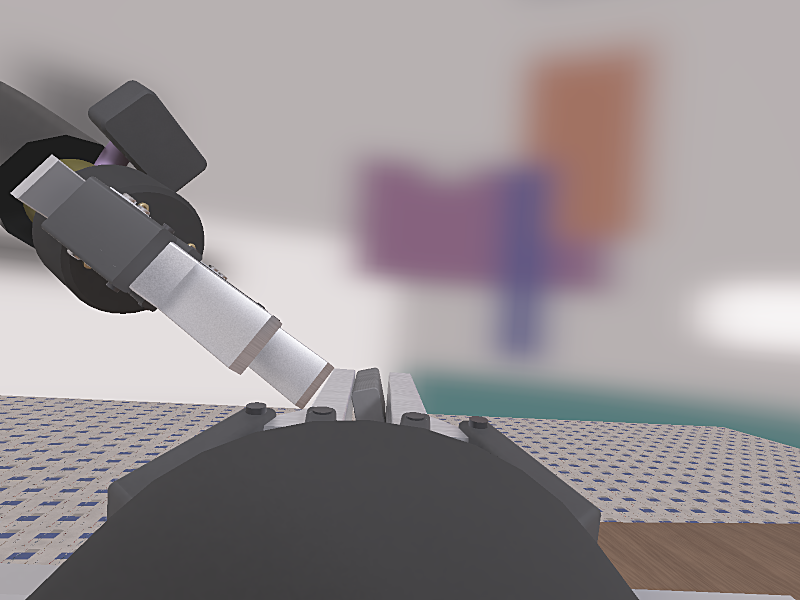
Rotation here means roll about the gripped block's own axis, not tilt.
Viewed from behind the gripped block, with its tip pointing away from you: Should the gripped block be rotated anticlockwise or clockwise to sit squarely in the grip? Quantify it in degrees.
Clockwise, 14.8 degrees
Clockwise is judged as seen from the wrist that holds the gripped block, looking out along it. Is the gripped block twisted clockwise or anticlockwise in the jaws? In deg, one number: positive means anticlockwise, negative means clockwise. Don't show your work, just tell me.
14.8
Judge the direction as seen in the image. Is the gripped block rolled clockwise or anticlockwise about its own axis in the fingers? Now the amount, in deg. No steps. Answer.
Anticlockwise, 14.8 degrees
